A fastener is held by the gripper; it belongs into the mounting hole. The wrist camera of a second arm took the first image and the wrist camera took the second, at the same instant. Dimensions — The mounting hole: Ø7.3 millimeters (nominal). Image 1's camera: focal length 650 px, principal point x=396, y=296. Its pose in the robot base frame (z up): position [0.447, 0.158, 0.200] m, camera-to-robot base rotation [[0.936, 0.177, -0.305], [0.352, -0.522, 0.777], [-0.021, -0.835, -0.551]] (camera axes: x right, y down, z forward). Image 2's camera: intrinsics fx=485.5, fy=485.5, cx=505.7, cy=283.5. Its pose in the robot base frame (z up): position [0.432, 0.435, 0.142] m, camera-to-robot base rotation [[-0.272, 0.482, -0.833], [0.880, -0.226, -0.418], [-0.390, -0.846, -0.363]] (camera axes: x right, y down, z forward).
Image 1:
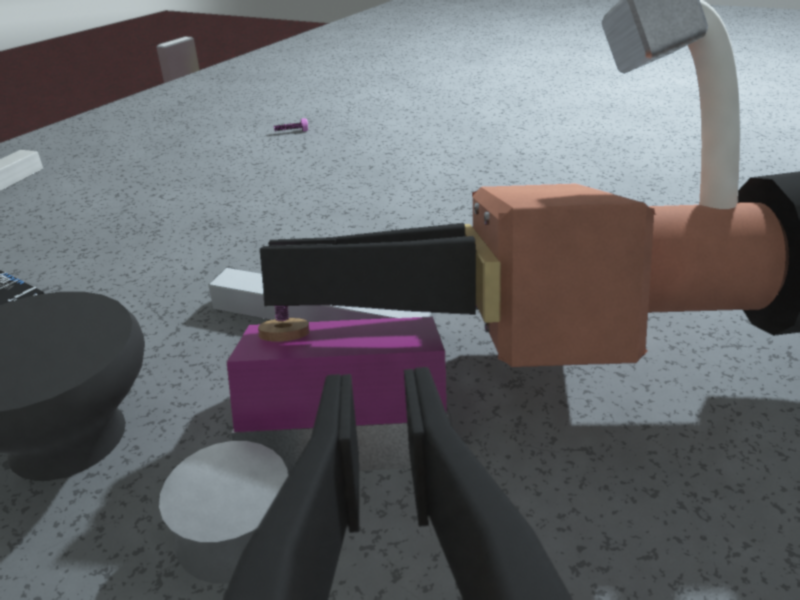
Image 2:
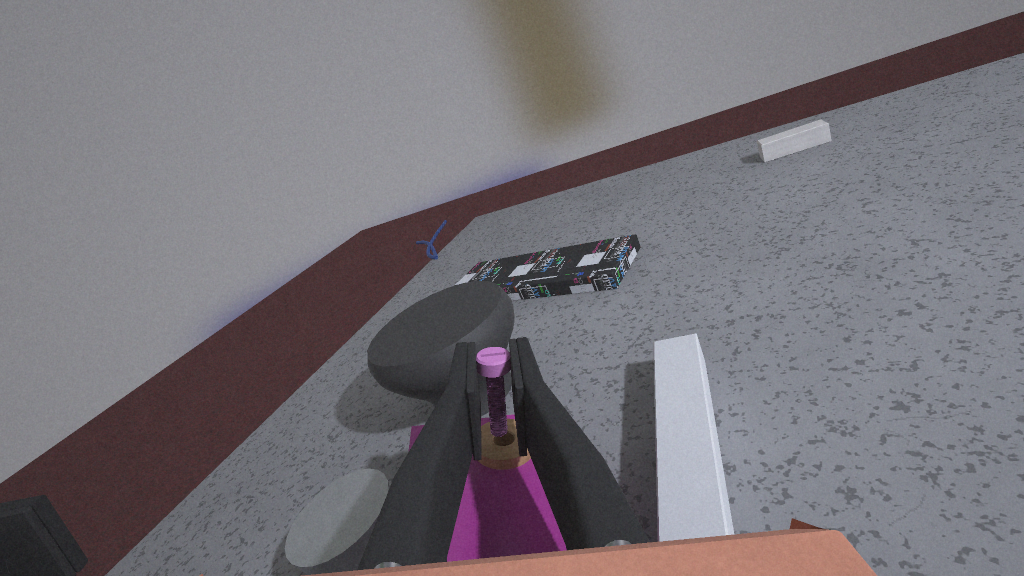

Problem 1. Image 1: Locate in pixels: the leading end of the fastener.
x=282, y=319
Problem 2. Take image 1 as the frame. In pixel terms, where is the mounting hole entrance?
x=283, y=325
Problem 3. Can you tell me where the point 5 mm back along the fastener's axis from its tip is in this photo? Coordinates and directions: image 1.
x=281, y=308
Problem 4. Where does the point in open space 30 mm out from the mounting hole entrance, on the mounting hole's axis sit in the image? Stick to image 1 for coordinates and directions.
x=277, y=256
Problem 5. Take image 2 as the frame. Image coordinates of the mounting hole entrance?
x=503, y=438
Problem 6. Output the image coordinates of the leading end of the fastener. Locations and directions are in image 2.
x=499, y=431
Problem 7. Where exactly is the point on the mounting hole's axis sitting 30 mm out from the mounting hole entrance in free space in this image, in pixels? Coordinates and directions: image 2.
x=497, y=361
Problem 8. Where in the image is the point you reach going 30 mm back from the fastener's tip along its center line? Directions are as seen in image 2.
x=492, y=354
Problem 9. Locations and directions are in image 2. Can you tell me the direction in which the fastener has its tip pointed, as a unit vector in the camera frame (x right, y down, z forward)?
[0.06, 0.93, 0.37]
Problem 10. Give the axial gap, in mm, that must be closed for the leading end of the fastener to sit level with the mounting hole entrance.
2.8 mm
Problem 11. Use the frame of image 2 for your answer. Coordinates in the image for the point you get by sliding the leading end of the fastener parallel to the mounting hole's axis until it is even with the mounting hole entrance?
x=499, y=438
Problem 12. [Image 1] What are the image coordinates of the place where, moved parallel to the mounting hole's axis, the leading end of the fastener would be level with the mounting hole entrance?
x=282, y=326
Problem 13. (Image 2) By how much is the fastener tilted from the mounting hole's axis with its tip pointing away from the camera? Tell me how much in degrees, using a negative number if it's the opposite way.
+0.5
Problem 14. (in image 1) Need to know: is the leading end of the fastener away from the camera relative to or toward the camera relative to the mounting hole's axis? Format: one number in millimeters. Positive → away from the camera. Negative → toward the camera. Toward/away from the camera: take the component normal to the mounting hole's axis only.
-1.3
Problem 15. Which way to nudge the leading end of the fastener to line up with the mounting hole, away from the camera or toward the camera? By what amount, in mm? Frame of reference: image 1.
away, 1.3 mm
